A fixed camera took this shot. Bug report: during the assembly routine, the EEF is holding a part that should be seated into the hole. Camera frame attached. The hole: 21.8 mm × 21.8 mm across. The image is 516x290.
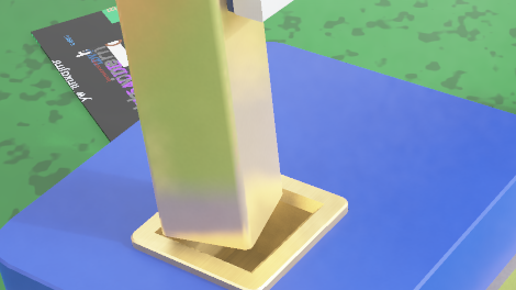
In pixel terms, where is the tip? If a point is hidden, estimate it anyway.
(223, 212)
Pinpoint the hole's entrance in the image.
(239, 218)
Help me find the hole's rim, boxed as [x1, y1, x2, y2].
[166, 175, 312, 265]
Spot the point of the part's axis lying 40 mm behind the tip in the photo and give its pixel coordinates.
(197, 44)
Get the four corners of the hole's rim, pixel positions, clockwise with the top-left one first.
(166, 230), (230, 175), (312, 206), (249, 265)
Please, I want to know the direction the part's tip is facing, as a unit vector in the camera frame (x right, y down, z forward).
[0.08, 0.73, 0.68]
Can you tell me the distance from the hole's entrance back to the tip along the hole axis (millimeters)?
2.1 mm
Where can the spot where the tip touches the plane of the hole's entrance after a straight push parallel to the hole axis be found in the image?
(224, 220)
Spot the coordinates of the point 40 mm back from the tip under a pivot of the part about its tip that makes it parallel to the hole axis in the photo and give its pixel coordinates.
(197, 44)
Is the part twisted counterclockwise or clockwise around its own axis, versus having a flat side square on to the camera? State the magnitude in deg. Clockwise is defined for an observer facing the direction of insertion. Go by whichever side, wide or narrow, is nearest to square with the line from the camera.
clockwise, 27.7°
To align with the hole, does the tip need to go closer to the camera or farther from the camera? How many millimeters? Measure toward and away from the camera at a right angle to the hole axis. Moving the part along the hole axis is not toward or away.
0.0 mm
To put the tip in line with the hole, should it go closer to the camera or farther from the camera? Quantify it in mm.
0.0 mm
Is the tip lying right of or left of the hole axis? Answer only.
left
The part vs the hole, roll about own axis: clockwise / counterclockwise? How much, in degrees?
counterclockwise, 15.8°
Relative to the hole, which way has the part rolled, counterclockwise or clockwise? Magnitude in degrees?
counterclockwise, 15.8°
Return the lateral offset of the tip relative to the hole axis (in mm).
3.2 mm
